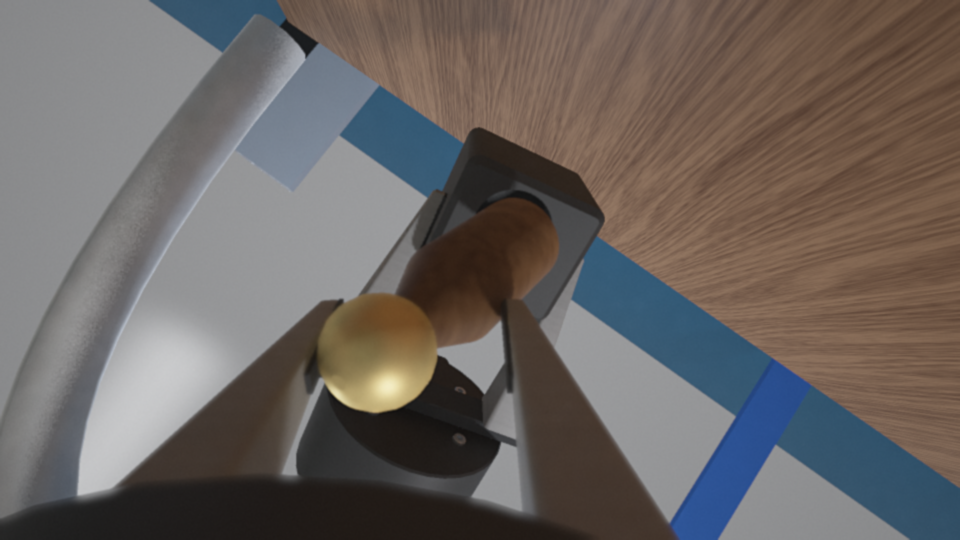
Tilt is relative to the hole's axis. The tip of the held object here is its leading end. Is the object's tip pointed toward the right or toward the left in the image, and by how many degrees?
Toward the right, 28°
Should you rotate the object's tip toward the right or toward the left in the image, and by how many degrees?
Toward the left, 28°
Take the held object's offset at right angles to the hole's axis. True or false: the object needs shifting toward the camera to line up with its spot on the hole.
False
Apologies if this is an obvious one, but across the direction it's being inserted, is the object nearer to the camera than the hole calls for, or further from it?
nearer
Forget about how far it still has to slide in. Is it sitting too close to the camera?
Yes
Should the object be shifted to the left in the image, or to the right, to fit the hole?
It should be shifted to the left.
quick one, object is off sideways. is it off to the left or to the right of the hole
to the right
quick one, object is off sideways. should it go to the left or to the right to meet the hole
to the left
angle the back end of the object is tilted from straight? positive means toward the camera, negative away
+6°
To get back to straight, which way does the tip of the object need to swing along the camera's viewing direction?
Toward the camera
